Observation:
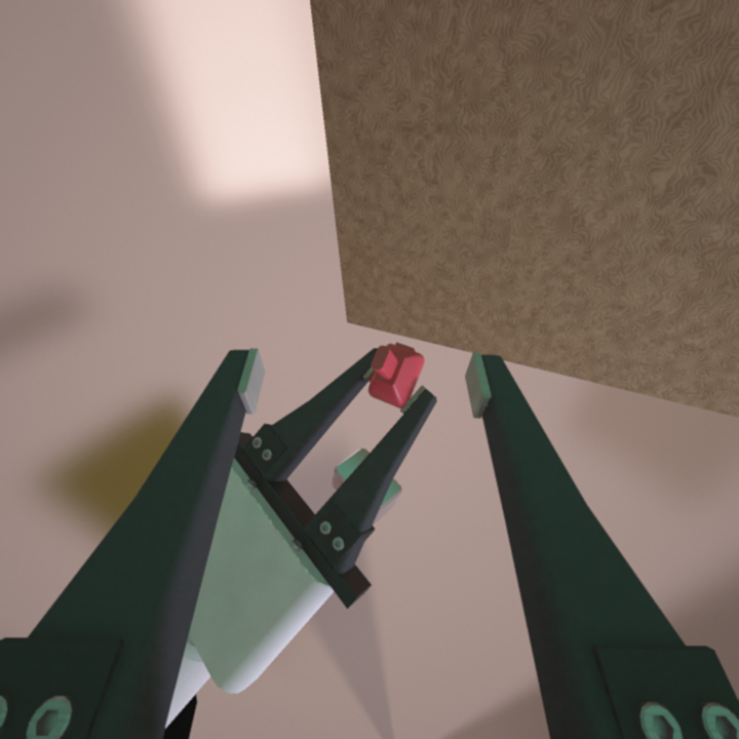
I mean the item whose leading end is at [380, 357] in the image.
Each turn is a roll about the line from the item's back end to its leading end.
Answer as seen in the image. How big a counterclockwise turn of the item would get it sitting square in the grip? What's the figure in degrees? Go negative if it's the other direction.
-19.8
